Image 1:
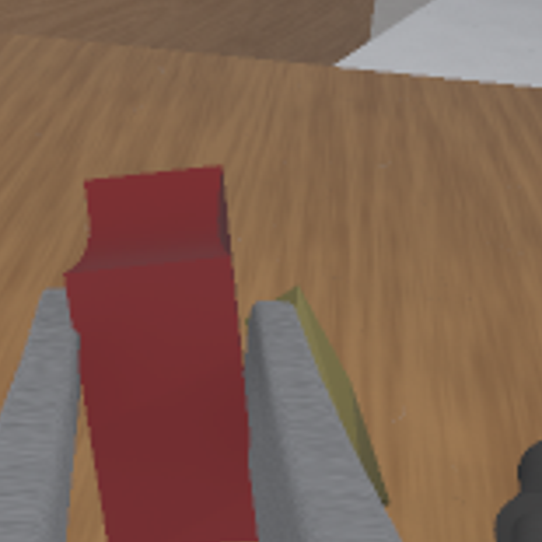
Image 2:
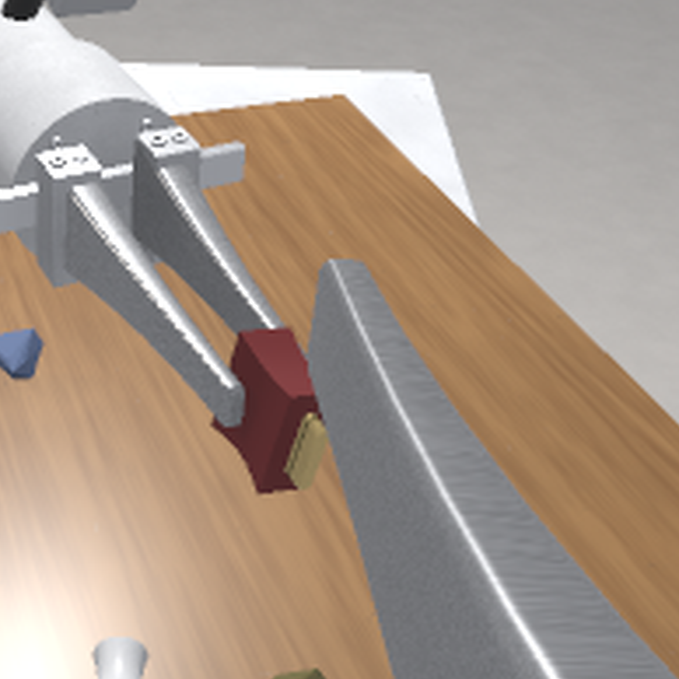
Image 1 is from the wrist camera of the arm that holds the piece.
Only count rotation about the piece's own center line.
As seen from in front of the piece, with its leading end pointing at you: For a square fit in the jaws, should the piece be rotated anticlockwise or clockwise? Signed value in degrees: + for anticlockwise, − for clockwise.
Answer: +11
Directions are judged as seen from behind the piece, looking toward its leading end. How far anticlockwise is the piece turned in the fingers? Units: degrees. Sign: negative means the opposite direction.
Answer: +11
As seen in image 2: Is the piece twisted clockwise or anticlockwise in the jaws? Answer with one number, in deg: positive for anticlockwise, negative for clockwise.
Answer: -11
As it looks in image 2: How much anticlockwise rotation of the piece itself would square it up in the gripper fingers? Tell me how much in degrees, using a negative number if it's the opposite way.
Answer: +11
